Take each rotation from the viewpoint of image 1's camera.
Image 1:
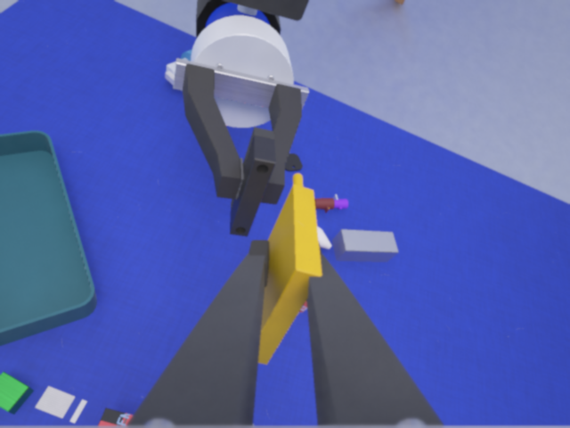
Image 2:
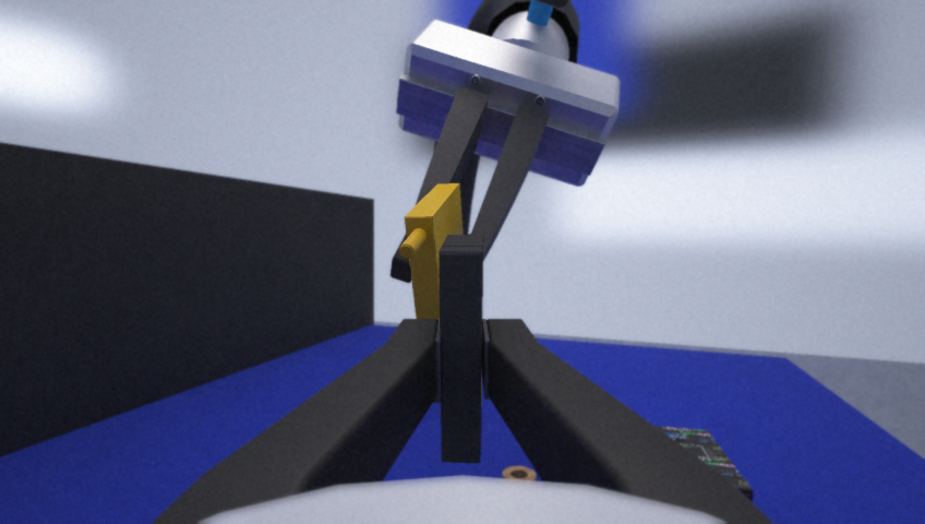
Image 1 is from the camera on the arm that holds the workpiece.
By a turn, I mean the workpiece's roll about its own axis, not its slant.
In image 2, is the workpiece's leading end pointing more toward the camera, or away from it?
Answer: toward
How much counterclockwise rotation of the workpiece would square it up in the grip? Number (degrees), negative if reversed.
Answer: 20
